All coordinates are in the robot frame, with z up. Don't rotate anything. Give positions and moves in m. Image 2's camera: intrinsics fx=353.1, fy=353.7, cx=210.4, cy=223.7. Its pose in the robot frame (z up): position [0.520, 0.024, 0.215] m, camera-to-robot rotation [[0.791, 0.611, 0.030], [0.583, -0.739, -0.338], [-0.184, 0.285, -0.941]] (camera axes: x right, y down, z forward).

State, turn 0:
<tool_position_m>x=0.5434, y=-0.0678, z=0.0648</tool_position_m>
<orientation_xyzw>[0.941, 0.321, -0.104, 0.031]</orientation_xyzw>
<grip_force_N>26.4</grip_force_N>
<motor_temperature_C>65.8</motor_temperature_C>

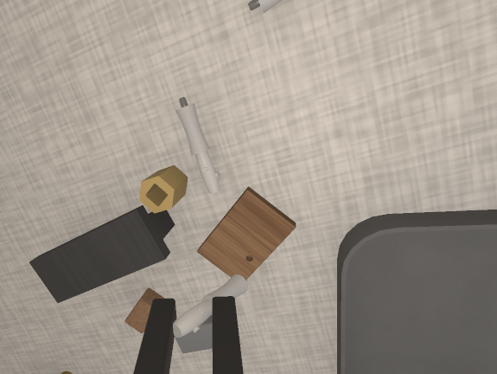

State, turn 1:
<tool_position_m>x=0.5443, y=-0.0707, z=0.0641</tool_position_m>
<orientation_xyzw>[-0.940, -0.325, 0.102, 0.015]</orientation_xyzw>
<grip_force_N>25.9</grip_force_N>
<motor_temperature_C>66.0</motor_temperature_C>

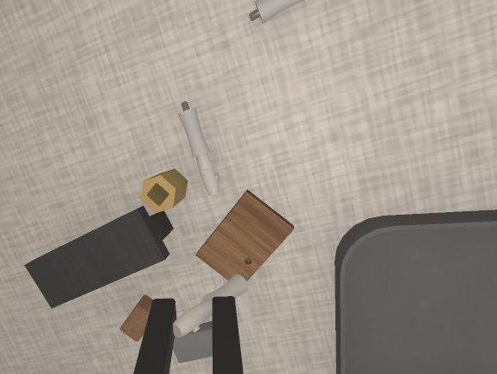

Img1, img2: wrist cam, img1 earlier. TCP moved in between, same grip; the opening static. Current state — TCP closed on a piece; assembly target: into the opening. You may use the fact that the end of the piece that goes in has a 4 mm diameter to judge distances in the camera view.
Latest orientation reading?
[-0.940, -0.325, 0.102, 0.015]
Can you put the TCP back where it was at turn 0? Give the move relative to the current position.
x=-0.0009, y=0.0029, z=0.0007
